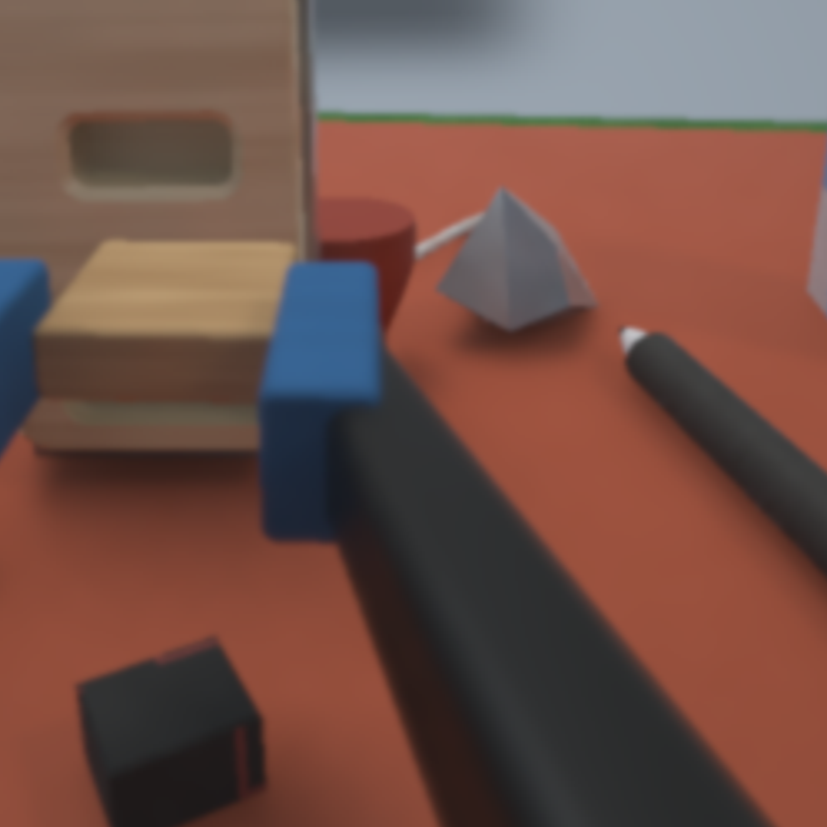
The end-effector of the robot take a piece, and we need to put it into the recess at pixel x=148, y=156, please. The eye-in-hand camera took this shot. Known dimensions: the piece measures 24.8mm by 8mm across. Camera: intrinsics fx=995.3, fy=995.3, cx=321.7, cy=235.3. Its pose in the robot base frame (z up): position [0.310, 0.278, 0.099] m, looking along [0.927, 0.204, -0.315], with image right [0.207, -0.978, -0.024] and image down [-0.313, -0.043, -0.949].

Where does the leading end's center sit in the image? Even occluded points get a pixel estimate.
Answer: (199, 271)
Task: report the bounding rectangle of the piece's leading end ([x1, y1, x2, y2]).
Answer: [103, 243, 295, 298]
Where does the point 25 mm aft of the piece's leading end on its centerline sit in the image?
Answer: (160, 357)
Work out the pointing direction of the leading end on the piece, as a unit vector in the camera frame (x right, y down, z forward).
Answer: [0.04, -0.32, 0.95]
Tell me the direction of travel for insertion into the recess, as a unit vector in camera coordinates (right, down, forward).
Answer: [0.04, -0.32, 0.95]
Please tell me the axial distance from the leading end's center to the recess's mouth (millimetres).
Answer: 51.3 mm
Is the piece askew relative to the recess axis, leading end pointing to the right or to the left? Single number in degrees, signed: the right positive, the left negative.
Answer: 0
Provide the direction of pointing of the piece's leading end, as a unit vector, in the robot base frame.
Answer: [0.99, 0.17, 0.00]
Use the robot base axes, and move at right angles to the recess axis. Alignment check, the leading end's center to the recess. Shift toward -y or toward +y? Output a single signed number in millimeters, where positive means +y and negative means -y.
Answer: 16.8
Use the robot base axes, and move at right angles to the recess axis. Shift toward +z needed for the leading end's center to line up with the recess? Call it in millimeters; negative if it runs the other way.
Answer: 2.3
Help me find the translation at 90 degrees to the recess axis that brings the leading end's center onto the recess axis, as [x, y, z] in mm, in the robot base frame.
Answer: [-2.8, 16.8, 2.3]
